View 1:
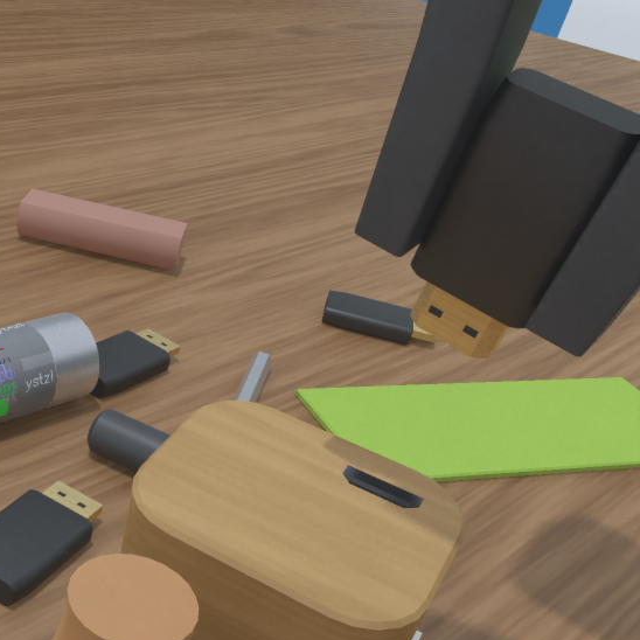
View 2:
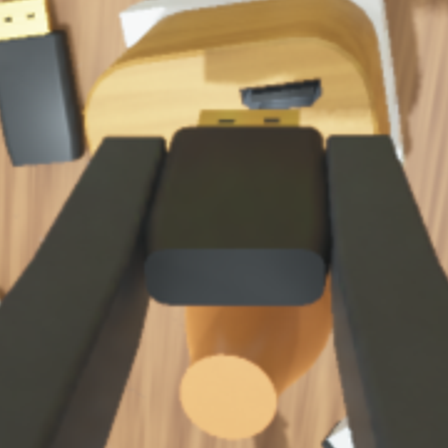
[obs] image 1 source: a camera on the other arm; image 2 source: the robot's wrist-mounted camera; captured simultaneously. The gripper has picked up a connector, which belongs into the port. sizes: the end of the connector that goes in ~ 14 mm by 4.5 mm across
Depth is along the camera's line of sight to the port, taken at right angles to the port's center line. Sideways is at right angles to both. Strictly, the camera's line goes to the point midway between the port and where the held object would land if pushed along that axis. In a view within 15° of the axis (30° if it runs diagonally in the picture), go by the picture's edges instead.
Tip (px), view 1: (448, 336)
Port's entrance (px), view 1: (380, 488)
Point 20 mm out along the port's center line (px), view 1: (417, 400)
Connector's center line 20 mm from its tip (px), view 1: (505, 232)
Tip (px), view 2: (250, 123)
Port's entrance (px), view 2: (281, 96)
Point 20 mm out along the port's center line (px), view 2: (266, 137)
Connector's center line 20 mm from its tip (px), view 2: (243, 187)
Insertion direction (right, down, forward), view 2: [0.09, -0.36, 0.93]
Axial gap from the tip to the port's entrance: 29.8 mm
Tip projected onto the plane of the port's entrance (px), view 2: (276, 65)
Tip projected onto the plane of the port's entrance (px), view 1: (392, 472)
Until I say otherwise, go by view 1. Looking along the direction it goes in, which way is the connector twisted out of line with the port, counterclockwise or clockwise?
It's twisted 9° clockwise out of line.
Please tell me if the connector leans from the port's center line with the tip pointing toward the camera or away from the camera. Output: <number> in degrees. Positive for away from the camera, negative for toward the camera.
5
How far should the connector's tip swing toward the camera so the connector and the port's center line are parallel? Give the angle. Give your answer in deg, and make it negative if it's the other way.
5
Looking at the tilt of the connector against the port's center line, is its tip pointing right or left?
Left
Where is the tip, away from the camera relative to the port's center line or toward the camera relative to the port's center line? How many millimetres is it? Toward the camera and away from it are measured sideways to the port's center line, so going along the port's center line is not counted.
Away, 5.6 mm
